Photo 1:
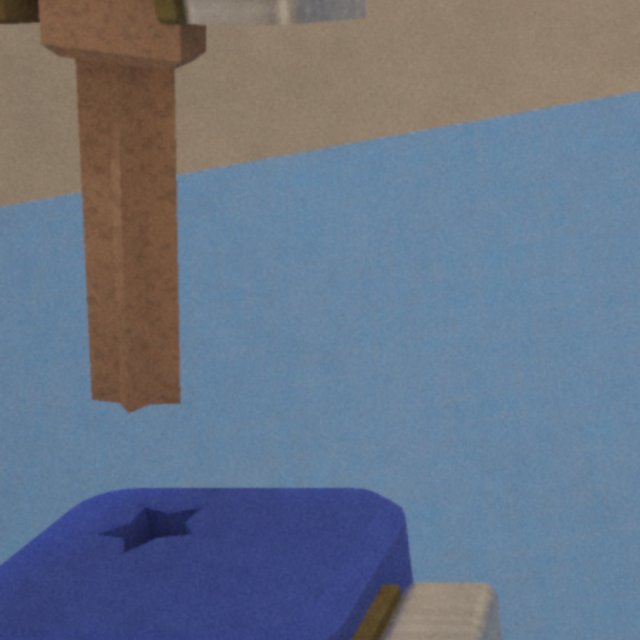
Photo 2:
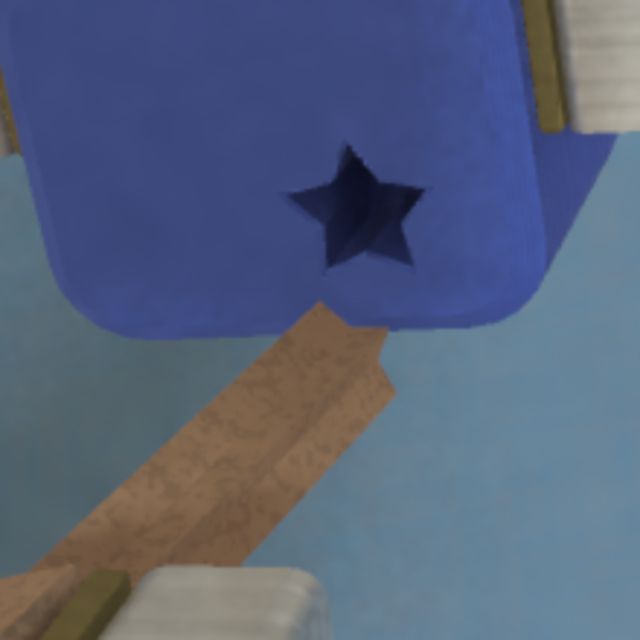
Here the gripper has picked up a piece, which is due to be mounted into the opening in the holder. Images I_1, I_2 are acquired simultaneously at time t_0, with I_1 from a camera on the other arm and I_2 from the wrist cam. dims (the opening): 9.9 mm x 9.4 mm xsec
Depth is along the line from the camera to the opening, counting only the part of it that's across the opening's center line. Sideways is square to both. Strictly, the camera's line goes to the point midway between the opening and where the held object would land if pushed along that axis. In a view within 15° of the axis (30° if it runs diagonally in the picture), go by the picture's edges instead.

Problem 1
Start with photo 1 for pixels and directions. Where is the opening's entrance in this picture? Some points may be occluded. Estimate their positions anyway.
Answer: [152, 524]
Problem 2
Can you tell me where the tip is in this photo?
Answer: [140, 396]
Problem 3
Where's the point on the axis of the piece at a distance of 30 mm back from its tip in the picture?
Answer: [130, 95]
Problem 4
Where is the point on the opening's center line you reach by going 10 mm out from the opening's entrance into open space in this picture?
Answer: [133, 433]
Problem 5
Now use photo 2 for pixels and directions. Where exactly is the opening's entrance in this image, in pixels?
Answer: [359, 214]
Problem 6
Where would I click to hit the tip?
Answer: [345, 356]
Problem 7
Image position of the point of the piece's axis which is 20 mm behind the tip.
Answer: [183, 518]
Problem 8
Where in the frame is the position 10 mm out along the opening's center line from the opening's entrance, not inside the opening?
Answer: [312, 274]
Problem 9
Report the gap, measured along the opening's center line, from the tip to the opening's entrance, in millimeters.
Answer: 11.7 mm
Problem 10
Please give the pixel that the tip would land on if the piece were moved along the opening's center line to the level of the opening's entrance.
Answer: [396, 281]
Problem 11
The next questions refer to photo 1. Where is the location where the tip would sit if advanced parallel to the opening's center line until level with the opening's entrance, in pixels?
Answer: [161, 500]
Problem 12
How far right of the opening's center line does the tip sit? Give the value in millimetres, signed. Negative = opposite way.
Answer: 1.2
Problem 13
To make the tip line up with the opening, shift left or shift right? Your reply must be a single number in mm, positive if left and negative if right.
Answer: 1.2
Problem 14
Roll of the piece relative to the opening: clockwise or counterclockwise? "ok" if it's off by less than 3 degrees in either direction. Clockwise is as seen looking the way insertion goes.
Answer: Counterclockwise
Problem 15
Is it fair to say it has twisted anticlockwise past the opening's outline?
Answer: Yes
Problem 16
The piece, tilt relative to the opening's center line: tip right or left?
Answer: Left
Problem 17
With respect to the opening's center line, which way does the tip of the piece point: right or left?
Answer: Left
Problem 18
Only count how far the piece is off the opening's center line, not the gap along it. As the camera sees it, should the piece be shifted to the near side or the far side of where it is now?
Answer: the near side
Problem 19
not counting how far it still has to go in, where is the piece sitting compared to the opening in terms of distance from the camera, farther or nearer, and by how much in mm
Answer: farther, 5.4 mm
